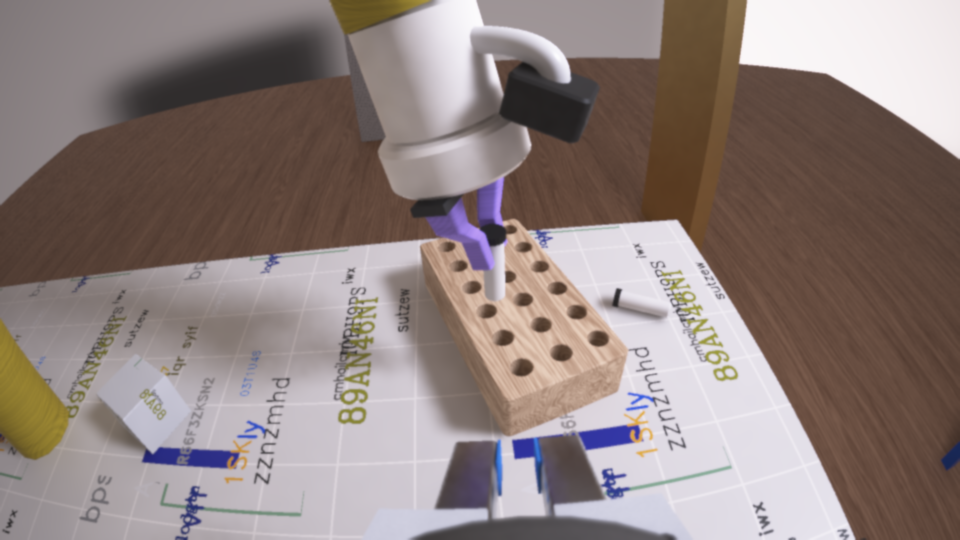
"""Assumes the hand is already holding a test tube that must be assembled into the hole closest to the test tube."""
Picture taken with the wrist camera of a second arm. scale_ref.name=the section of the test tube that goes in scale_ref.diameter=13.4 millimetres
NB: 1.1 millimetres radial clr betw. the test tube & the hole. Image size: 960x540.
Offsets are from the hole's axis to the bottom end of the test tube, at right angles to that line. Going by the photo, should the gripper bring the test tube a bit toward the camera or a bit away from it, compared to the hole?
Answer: A bit toward the camera, 2.0 mm.

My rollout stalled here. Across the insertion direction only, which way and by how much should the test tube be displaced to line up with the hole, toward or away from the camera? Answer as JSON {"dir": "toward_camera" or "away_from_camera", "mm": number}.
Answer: {"dir": "toward_camera", "mm": 2.0}

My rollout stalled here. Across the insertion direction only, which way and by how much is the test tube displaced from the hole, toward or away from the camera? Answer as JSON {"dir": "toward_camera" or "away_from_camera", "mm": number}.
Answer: {"dir": "away_from_camera", "mm": 2.0}

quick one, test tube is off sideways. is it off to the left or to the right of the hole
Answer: to the left

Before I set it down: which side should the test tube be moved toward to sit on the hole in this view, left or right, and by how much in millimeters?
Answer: Right, 4.3 millimeters

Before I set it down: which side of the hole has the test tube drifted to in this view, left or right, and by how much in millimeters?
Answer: Left, 4.3 millimeters
